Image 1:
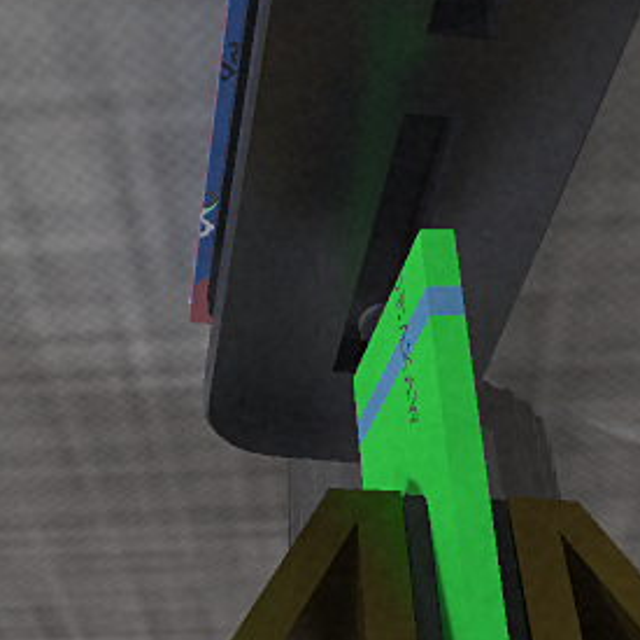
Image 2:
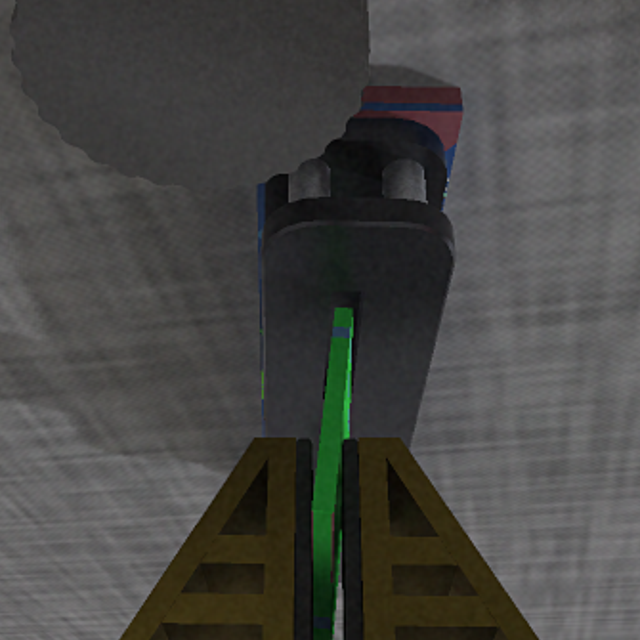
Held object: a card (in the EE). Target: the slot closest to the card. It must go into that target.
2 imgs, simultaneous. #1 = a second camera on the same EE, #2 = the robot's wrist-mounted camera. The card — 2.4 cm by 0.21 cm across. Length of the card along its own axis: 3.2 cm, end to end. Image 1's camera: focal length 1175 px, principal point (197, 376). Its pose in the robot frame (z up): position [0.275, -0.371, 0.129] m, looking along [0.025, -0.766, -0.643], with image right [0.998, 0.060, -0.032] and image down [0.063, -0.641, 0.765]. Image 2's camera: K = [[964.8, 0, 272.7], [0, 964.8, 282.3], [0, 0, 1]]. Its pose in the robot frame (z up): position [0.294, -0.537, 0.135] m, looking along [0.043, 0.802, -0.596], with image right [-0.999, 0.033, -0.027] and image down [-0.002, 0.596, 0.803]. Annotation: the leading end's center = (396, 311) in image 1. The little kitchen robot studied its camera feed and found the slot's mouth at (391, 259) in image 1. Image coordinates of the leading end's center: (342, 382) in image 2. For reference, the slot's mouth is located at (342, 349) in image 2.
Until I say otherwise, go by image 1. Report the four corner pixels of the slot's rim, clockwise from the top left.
(404, 112), (465, 118), (381, 375), (332, 371)
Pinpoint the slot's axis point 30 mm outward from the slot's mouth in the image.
(430, 633)
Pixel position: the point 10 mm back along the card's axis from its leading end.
(411, 447)
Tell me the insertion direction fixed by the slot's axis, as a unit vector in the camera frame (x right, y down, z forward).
[0.03, -0.77, 0.64]
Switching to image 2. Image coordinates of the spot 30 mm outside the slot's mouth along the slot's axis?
(346, 576)
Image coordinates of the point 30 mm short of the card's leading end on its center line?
(323, 576)
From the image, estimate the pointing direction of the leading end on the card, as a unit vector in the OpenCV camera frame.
[0.12, -0.58, 0.81]
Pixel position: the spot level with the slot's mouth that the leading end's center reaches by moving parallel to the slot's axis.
(341, 349)
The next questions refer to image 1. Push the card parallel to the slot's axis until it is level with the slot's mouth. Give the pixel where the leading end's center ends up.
(391, 261)
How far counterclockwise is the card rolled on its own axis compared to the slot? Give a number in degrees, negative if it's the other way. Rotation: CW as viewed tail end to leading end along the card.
3
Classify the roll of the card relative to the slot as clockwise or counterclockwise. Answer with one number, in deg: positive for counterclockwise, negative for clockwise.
3
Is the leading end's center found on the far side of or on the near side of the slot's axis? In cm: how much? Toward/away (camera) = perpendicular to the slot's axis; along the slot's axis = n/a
Far side, 0.02 cm
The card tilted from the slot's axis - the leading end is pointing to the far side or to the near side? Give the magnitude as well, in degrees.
Near side, 19°
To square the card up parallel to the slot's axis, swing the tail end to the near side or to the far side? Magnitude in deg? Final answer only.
Near side, 19°
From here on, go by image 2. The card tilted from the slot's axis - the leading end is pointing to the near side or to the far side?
Far side
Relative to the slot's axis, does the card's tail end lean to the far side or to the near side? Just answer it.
Near side
